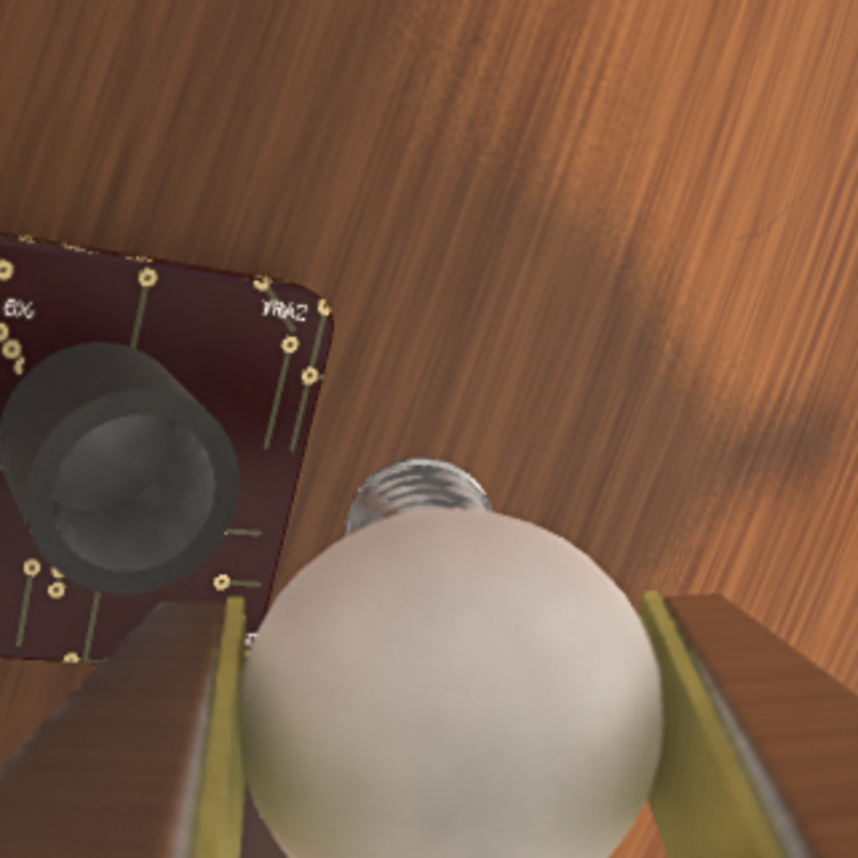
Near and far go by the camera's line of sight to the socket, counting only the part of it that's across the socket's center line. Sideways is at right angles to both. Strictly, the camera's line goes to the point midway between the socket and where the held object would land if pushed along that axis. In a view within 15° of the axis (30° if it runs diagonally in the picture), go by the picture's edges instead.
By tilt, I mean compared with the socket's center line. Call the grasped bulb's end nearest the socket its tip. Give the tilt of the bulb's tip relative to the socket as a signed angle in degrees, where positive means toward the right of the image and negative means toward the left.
+19°
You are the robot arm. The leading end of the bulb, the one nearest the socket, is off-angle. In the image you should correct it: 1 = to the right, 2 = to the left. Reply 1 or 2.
2
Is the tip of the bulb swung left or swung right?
It's swung right.
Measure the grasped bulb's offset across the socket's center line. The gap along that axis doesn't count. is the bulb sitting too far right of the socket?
yes
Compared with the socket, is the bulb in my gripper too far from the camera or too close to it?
It's too far from the camera.
